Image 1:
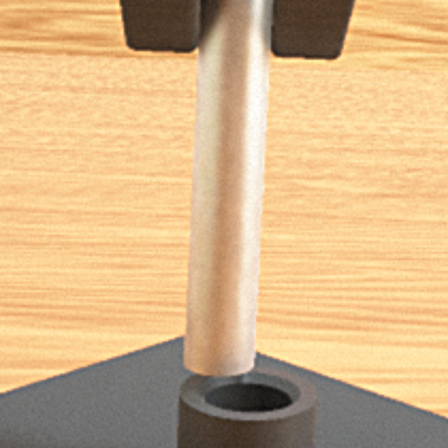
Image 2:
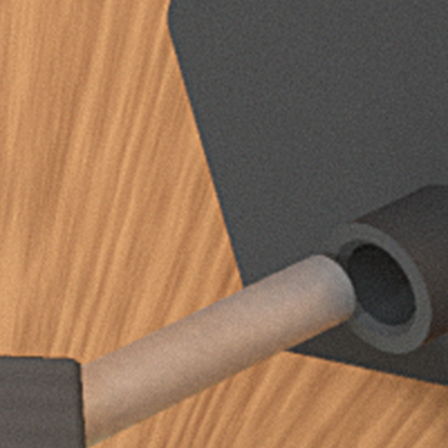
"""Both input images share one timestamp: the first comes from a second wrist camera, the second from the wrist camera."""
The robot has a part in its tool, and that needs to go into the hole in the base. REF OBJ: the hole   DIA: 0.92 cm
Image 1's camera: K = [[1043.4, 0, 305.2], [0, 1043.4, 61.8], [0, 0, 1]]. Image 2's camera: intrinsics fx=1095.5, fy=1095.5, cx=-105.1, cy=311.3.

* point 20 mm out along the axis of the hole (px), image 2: [215, 367]
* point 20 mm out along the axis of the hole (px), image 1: [258, 202]
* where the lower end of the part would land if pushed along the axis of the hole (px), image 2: [340, 282]
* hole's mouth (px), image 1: [248, 391]
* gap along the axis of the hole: 2 mm
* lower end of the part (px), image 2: [328, 288]
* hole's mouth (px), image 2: [373, 288]
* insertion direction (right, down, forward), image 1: [-0.05, 1.00, 0.07]
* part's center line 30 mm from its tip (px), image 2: [91, 403]
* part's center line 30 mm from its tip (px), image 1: [232, 85]

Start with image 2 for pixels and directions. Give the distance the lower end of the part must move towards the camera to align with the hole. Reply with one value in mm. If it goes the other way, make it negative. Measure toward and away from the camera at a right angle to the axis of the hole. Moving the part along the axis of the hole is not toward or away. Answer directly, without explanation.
4

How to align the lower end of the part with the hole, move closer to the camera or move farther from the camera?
closer

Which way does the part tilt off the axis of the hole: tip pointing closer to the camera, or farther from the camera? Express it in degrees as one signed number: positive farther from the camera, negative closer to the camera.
0

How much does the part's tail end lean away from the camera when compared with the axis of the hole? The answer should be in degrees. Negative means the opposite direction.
0
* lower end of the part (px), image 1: [218, 363]
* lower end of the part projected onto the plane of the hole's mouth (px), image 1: [218, 378]

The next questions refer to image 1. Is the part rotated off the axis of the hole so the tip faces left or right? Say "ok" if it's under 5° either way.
ok
